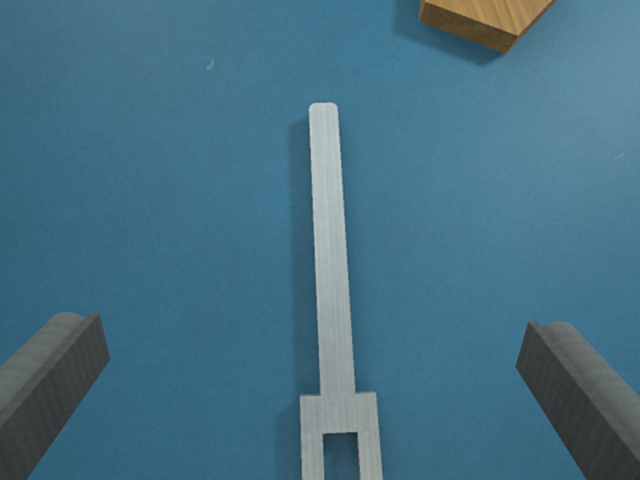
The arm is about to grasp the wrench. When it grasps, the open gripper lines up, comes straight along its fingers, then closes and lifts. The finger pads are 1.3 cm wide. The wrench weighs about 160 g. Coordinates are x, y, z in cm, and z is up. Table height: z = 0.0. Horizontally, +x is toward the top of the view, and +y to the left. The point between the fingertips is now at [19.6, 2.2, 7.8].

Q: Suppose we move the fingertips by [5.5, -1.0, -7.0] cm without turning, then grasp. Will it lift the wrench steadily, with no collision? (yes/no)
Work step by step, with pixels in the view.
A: Open fingertips: [227, 214] and [447, 219]
Their height above the table: 0.8 cm
Way in: clear.
The fingers overlap it by 0.5 cm from their tips.
Width at the pads: 1.3 cm
Once gripped, the pads press on it head-on.
Weight: about 160 g
Center of mass: [332, 288]
The pads can hold that.
Answer: yes

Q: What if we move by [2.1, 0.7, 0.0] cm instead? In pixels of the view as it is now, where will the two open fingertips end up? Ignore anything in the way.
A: [89, 247] and [480, 255]

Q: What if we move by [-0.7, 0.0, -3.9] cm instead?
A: [162, 363] and [464, 368]
